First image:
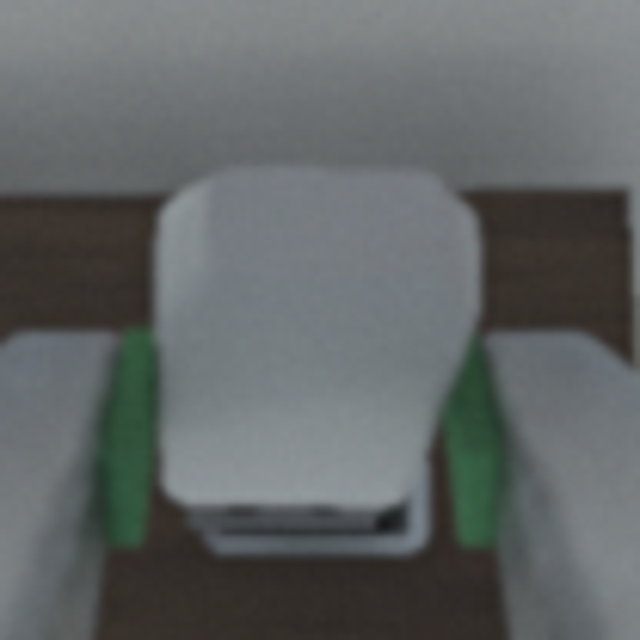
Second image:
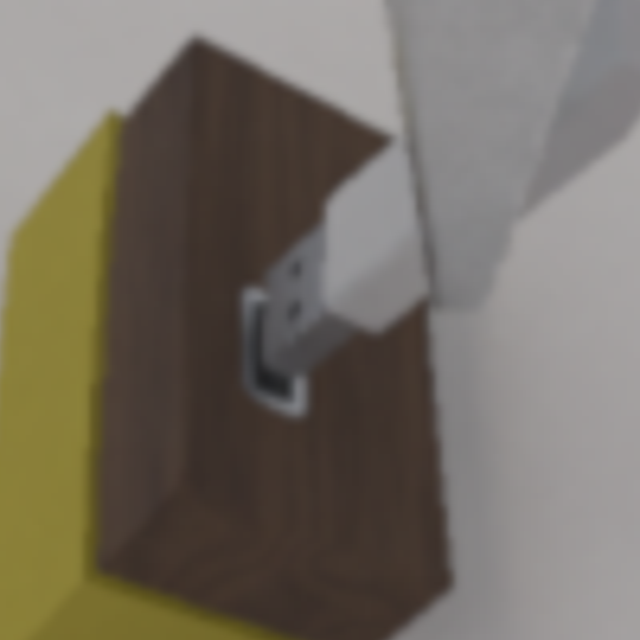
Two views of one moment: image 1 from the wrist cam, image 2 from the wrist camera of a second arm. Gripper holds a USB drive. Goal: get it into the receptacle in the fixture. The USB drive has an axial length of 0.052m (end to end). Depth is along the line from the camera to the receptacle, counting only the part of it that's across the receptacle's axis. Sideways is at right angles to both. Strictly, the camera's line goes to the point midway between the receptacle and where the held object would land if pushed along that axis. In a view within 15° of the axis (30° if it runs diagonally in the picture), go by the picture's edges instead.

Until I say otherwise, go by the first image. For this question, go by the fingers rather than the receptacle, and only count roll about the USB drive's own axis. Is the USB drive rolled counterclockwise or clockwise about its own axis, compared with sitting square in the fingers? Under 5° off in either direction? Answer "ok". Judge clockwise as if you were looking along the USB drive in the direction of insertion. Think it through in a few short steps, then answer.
Across its tip, its midline runs from [187, 494] to [373, 496]
Square in the fingers, that would run from [187, 494] to [373, 496]
So it's rolled about 0°
Answer: ok
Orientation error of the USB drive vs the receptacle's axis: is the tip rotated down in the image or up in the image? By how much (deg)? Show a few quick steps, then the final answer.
Tip at [280, 495]
50 mm back along its center line: [323, 238]
If it were straight, that would be at [223, 265]
The difference has a component of 26.5 px up in the image
At about 21.05 px/mm, that's 26.5 / 21.05 = 1.3 mm
Its back end leans asin(1.3 / 50) = 1° that way, so its tip points down in the image
Answer: 1° down
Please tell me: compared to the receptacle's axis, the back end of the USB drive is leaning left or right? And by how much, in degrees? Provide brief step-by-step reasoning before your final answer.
Tip at [280, 495]
50 mm back along its center line: [323, 238]
If it were straight, that would be at [223, 265]
The difference has a component of 99.7 px right
At about 22.05 px/mm, that's 99.7 / 22.05 = 4.5 mm
Its back end leans asin(4.5 / 50) = 5° that way, so its tip points left
Answer: 5° right
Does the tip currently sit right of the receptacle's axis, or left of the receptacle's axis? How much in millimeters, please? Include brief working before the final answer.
Tip at [280, 495], receptacle at [314, 499]
Gap along the axis ≈ 1.5 mm
Pushed straight in, it lands at [282, 500]
Its miss has a component of 32.4 px left
Scale that way ≈ 15.33 px/mm
Offset = 32.4 / 15.33 = 2.1 mm
Answer: 2.1 mm left
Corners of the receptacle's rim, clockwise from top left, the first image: [219, 462], [409, 461], [410, 535], [219, 537]
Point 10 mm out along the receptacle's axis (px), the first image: [308, 465]
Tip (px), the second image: [280, 327]
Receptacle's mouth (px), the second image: [273, 351]
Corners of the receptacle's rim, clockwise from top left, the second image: [252, 297], [291, 315], [294, 406], [253, 389]
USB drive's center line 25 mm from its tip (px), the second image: [437, 194]
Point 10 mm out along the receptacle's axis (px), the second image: [330, 292]
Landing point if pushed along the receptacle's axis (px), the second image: [272, 335]
